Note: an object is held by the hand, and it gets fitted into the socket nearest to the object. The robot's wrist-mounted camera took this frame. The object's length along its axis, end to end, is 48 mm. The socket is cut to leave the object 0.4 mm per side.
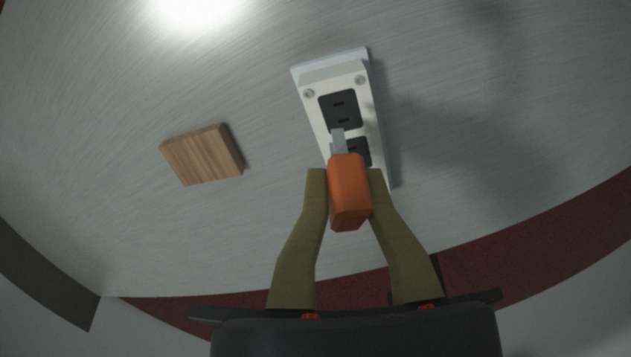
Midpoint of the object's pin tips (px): (335, 135)
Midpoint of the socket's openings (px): (341, 112)
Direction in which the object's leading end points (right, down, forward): [-0.11, -0.91, 0.40]
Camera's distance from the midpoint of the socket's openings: 17.2 cm
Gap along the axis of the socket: 36.9 mm
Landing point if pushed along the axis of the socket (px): (332, 105)
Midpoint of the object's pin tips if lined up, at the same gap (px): (345, 144)
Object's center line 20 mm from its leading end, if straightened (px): (337, 159)
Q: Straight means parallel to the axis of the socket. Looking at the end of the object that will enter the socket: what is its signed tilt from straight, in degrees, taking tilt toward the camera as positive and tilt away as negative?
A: 24°
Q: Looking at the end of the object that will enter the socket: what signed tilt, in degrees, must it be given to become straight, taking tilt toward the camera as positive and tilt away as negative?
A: -24°
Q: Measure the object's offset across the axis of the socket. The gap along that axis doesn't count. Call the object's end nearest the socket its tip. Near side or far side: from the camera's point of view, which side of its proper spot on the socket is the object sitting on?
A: Near side
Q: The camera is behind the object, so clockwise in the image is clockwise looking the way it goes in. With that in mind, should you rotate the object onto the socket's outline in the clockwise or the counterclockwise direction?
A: Rotate it in the counterclockwise direction.
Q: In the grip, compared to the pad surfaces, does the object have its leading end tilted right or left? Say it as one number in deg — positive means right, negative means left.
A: -6
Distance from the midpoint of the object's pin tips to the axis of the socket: 7.7 mm
